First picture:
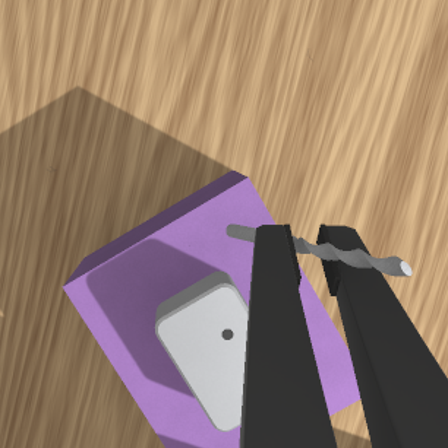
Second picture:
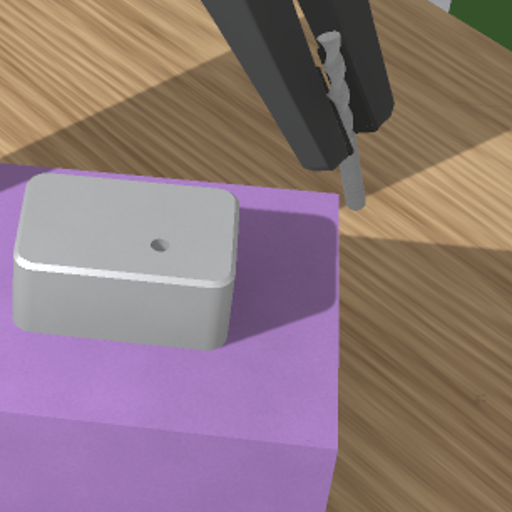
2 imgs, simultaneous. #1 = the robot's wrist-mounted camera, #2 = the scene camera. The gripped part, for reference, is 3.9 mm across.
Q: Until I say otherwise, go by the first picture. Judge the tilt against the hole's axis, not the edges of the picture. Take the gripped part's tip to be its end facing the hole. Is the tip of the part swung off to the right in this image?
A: No.
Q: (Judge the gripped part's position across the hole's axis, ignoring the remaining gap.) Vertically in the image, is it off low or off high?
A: High
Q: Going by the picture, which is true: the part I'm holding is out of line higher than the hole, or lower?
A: higher
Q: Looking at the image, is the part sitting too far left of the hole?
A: Yes
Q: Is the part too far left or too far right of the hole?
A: left
